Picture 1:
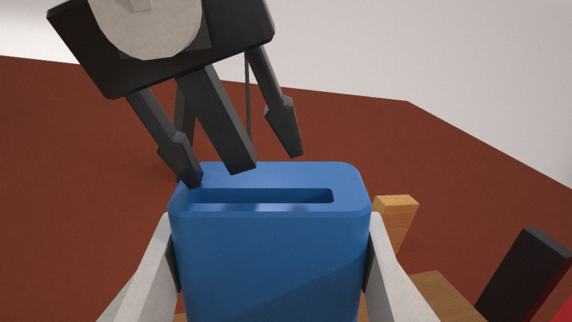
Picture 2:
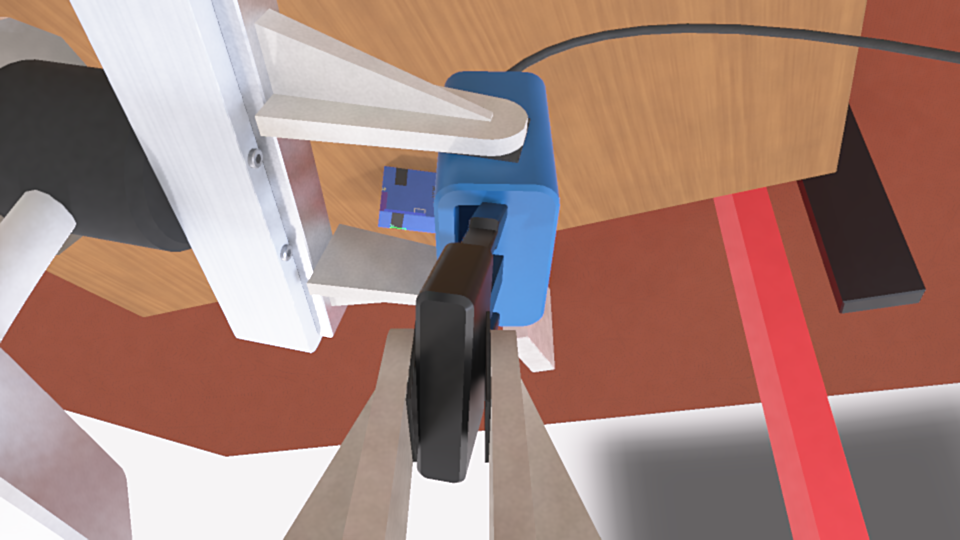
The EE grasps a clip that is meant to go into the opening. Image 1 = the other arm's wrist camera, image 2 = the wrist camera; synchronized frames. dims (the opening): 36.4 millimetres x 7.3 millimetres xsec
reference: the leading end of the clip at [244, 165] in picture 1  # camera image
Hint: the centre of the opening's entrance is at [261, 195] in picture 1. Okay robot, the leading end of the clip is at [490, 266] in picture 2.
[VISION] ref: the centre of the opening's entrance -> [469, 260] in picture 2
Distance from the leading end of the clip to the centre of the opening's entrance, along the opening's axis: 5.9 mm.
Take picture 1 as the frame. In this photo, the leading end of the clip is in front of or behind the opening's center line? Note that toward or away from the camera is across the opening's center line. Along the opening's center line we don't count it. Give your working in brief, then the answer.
Picture 1: leading end at [244, 165], opening at [261, 195]
Picture 2: leading end at [490, 266], opening at [469, 260]
Let g be the gap along the axis, d the offset away from picture 1's camera, and s the offset to the right in picture 1
s ≈ -4.0 mm
In picture 1 it looks 7.8 mm out along the axis: 0.85 g + 0.53 d + 0.01 s = 7.8
In picture 2 it looks 4.9 mm across the axis (right is positive): 0.99 d + 0.12 s = 4.9
Solving: g = 5.8 mm, d = 5.4 mm
Final answer: Behind

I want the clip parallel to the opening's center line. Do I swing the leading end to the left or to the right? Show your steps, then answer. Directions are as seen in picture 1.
Leading end at [244, 165]
30 mm back along its center line: [188, 60]
If it were straight, that would be at [238, 45]
The difference has a component of 49.4 px to the left
At about 4.67 px/mm, that's 49.4 / 4.67 = 10.6 mm
Its tail end leans asin(10.6 / 30) = 21° that way, so its leading end points to the right
Final answer: Left

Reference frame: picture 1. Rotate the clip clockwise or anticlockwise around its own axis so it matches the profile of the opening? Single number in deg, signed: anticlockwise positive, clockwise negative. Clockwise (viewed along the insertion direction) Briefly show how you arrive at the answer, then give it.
Across its leading end, its midline runs from [190, 182] to [302, 147]
Matched to the opening, that would run from [190, 182] to [302, 147]
So it's rolled about 0°
Final answer: 0

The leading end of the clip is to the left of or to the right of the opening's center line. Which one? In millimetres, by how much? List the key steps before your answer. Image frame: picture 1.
Leading end at [244, 165], opening at [261, 195]
Gap along the axis ≈ 5.9 mm
Pushed straight in, it lands at [246, 185]
Its miss has a component of 15.3 px to the left
Scale that way ≈ 3.84 px/mm
Offset = 15.3 / 3.84 = 4.0 mm
Final answer: Left, 4.0 mm

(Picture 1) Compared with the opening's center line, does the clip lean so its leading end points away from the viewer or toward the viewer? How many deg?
Away, 9°

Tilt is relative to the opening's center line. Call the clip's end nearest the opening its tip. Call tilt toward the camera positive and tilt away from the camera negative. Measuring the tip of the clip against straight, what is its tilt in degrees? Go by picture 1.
-9°

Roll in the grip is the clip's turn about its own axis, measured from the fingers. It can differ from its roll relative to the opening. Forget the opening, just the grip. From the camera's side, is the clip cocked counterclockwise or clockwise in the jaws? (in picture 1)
clockwise
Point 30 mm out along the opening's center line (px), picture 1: [257, 77]
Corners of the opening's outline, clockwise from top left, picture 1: [193, 188], [331, 188], [334, 203], [186, 203]
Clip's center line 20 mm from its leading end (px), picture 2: [474, 310]
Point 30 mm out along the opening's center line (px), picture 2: [467, 363]
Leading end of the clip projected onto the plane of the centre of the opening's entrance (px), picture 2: [490, 248]

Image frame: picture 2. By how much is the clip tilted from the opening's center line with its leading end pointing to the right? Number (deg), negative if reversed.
10

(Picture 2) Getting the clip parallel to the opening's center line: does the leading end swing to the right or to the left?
Left
